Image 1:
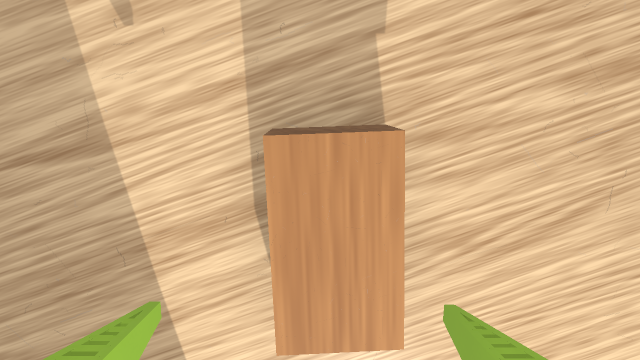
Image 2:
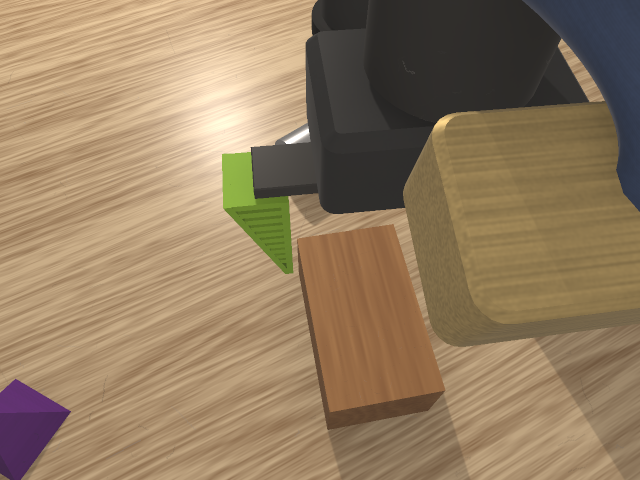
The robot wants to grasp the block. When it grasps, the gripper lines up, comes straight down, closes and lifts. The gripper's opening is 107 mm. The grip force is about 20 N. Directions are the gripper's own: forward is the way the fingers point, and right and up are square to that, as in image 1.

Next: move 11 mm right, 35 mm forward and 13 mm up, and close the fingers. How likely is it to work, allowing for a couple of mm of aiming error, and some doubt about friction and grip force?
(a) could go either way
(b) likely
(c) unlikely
a
